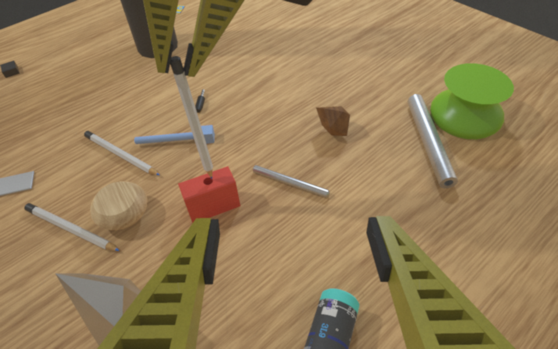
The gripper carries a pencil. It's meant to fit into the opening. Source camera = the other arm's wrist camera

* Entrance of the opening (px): (208, 181)
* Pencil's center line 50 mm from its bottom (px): (196, 128)
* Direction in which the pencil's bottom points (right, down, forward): [0.12, 0.74, 0.66]
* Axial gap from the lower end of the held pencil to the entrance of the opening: 1 mm
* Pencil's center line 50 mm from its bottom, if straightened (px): (199, 134)
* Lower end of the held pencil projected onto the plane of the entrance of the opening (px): (212, 179)

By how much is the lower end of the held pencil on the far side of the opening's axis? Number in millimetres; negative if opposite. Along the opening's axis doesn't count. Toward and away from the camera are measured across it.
0

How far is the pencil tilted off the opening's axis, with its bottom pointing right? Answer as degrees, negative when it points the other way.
2

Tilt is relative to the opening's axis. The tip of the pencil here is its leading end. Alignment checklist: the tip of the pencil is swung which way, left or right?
right

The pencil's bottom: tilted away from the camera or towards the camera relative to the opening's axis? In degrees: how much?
Towards, 9°
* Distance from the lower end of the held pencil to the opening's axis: 3 mm
